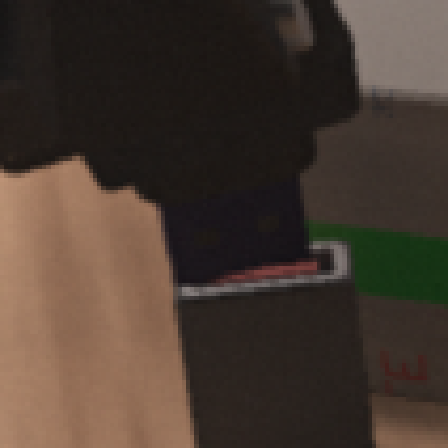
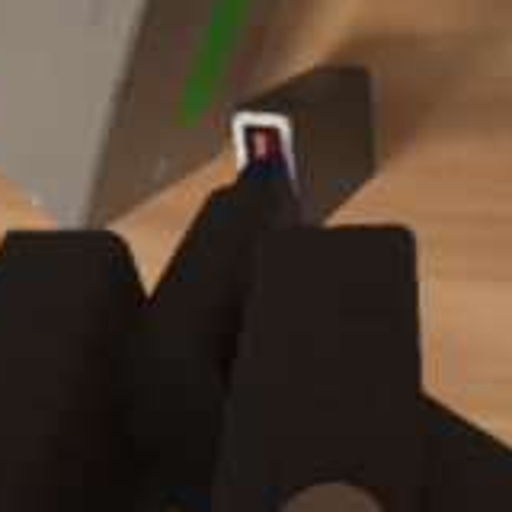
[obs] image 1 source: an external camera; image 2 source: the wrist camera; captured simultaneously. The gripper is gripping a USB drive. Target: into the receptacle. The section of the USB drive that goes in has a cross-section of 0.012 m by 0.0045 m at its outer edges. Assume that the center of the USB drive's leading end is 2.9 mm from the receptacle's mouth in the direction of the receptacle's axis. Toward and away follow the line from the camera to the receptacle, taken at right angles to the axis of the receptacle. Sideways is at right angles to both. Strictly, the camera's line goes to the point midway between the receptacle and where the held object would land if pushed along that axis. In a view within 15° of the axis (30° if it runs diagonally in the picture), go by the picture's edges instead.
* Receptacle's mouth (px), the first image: [262, 268]
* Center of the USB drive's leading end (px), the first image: [239, 257]
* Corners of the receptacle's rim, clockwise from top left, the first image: [188, 264], [332, 247], [336, 273], [190, 290]
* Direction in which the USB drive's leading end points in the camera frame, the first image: [-0.03, 0.64, 0.77]
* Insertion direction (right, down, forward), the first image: [0.03, 0.86, 0.51]
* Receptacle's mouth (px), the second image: [266, 177]
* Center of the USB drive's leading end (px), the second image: [278, 204]
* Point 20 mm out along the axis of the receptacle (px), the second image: [160, 254]
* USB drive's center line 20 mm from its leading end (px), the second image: [243, 300]
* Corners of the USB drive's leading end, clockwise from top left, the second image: [245, 157], [285, 150], [311, 248], [273, 254]
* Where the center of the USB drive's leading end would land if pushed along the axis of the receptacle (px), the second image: [291, 194]
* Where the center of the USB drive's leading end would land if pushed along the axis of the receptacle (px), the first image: [243, 286]
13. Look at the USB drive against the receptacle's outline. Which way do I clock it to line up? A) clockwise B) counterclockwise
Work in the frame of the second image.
A
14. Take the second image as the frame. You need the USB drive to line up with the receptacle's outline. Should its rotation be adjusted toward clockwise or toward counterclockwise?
It should be adjusted toward clockwise.
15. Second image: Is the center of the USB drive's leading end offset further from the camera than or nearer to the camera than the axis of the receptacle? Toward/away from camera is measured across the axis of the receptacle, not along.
Nearer
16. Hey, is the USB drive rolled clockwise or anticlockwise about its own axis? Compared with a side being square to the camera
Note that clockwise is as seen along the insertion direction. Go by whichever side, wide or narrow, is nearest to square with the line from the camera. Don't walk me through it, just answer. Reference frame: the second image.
Anticlockwise
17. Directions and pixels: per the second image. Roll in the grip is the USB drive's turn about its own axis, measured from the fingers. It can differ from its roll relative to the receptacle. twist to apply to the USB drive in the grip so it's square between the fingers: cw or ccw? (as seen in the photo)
cw
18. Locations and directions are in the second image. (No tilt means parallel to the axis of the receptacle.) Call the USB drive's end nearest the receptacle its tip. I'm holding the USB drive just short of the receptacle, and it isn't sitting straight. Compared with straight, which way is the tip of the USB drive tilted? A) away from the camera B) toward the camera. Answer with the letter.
A
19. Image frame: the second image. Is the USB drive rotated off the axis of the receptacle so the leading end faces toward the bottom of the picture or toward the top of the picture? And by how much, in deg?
13 degrees up
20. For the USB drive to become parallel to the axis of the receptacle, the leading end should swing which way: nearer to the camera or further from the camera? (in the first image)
Nearer
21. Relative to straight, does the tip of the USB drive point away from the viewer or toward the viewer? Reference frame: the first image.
away
